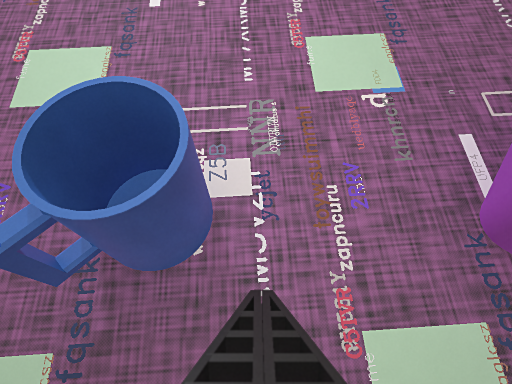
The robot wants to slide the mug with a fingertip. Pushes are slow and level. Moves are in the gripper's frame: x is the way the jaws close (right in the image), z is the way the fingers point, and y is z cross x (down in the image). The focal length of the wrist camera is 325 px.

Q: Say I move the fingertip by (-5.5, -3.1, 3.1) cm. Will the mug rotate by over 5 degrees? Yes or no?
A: No

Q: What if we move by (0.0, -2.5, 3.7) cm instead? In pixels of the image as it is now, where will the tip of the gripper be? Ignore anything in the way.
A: (260, 210)

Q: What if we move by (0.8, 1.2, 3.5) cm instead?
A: (276, 278)

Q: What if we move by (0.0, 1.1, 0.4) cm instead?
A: (261, 316)
